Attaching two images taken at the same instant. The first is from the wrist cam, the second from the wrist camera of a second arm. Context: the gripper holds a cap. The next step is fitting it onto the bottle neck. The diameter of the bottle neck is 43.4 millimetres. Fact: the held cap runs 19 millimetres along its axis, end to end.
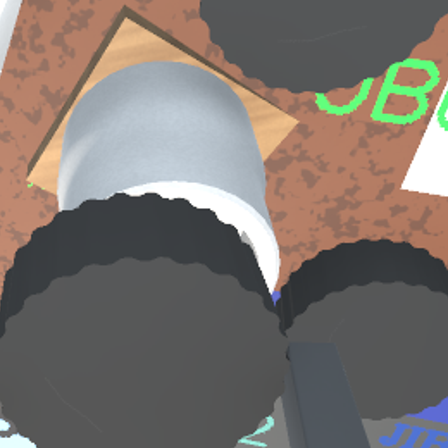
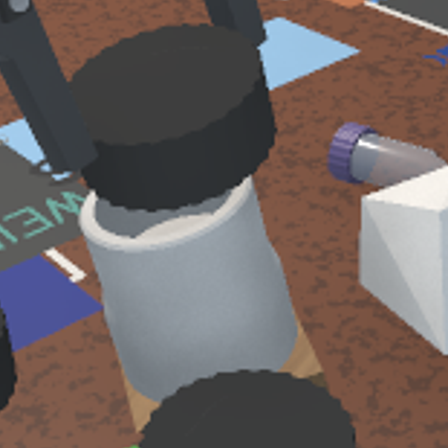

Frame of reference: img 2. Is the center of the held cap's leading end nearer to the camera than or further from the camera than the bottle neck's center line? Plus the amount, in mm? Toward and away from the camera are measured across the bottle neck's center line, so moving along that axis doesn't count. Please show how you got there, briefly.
Img 2: leading end at (177,146), bottle neck at (163,194)
Img 1: leading end at (131,307), bottle neck at (166,277)
Let g be the gap along the axis, d the offset away from img 2's camera, and s the offset to the right in img 2
s ≈ 6.5 mm
In img 2 it looks 9.8 mm out along the axis: 0.86 g + 0.51 d - 0.01 s = 9.8
In img 1 it looks -6.8 mm across the axis (right is positive): -0.65 d - 0.76 s = -6.8
Solving: g = 9.8 mm, d = 2.9 mm
Answer: further, 2.9 mm

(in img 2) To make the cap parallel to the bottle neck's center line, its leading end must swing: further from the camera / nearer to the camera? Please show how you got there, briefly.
Leading end at (177,146)
10 mm back along its center line: (168,112)
If it were straight, that would be at (167,110)
The difference has a component of 2.0 px nearer to the camera
At about 1.99 px/mm, that's 2.0 / 1.99 = 1.0 mm
Its rear end leans asin(1.0 / 10) = 6° that way, so its leading end points further from the camera
Answer: nearer
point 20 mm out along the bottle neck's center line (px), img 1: (172,353)
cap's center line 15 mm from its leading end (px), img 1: (137,362)
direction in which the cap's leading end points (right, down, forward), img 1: [0.01, -0.59, 0.81]
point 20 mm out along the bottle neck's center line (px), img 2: (142,123)
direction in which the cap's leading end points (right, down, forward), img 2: [0.24, 0.72, 0.65]
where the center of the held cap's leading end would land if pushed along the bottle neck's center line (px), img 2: (187,180)
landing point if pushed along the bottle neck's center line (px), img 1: (130,272)
